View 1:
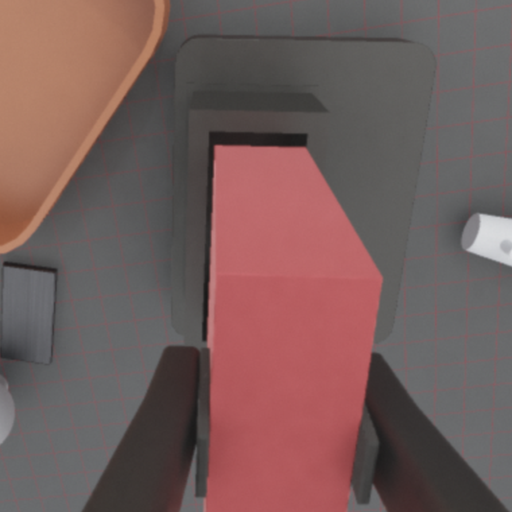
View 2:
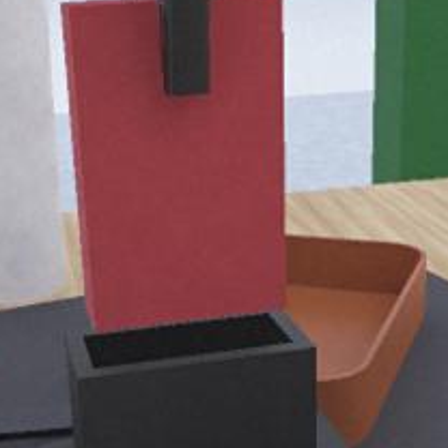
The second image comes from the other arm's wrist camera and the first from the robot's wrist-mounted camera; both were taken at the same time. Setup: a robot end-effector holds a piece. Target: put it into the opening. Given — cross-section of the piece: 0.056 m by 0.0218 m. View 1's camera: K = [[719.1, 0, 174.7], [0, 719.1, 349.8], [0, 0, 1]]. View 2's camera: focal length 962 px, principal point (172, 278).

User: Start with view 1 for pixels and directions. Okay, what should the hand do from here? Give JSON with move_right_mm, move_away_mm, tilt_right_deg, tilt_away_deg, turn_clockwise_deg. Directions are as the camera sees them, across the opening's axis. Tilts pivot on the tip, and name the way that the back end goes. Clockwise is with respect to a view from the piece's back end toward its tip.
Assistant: {"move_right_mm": 0.0, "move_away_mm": 0.0, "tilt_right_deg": 0, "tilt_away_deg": 0, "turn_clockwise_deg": 0}
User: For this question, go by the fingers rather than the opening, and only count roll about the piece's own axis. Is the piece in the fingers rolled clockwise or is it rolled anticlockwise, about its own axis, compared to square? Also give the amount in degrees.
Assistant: 0°
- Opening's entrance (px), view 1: (251, 244)
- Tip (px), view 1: (252, 257)
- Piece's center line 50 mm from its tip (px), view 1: (265, 340)
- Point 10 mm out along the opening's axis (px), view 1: (252, 256)
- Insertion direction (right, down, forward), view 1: [0.05, -0.44, 0.89]
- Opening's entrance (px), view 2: (185, 339)
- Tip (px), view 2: (184, 307)
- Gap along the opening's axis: 10.2 mm
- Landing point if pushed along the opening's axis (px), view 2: (185, 339)
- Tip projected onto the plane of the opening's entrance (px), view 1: (251, 244)
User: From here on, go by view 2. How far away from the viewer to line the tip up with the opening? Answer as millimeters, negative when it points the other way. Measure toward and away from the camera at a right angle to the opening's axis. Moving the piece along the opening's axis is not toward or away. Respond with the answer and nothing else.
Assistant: 0.0
